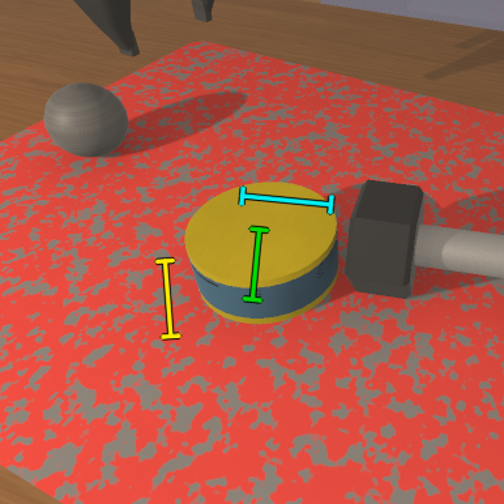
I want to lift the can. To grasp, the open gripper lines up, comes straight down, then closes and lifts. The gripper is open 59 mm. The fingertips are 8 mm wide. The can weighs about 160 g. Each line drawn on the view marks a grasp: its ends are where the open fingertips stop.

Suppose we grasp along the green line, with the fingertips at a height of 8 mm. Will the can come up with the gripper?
No
